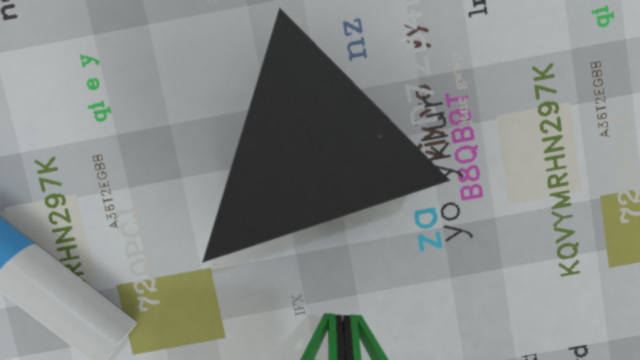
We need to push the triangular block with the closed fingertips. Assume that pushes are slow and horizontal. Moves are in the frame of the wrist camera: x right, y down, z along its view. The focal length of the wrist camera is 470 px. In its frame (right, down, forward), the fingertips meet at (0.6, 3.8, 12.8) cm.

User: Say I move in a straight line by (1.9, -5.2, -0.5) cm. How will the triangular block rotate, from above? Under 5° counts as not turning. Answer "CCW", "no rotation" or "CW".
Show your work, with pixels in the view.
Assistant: The push goes from (342, 320) to (415, 125).
In the view, it goes mostly up.
The center of mass is at (311, 149).
The push's line passes right of the center of mass.
Pushing up, right of the center of mass, turns it counterclockwise.
Answer: CCW

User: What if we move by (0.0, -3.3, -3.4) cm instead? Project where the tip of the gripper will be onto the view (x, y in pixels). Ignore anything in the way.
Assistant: (350, 205)

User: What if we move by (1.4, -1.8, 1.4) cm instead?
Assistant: (386, 247)

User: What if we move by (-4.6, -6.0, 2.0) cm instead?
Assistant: (194, 110)
